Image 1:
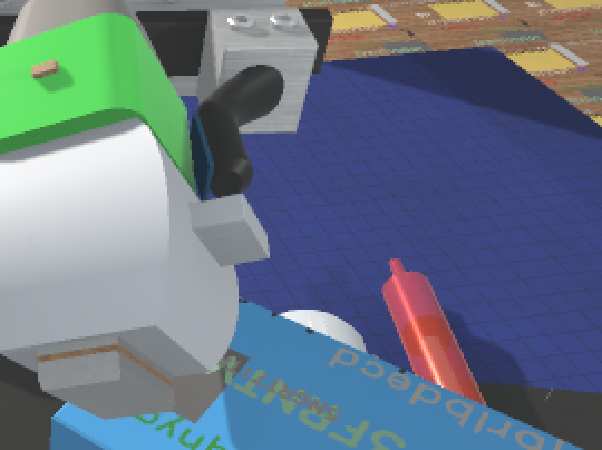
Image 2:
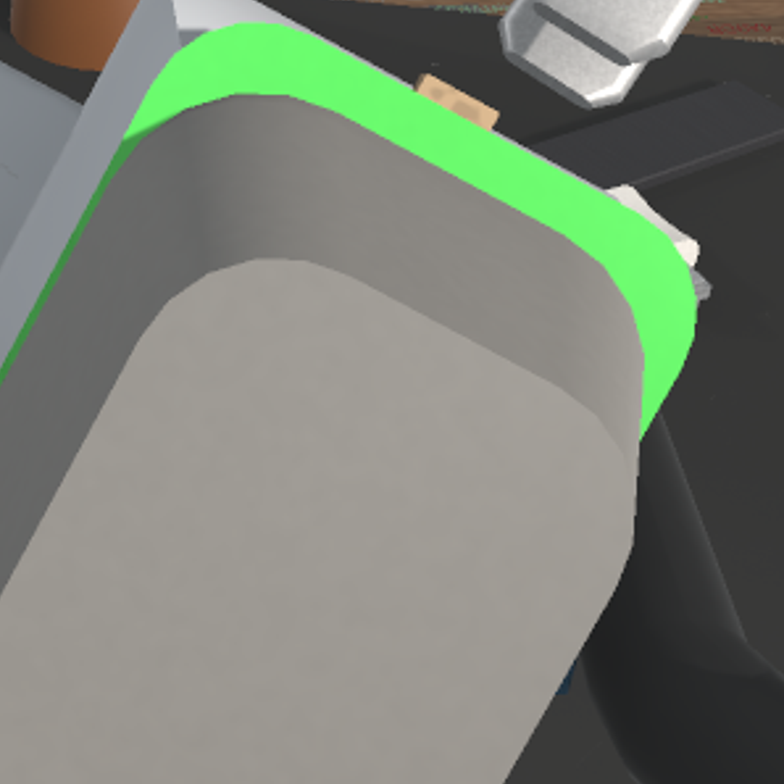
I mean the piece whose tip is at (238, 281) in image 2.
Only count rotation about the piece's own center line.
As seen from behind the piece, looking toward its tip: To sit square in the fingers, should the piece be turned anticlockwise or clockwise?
anticlockwise
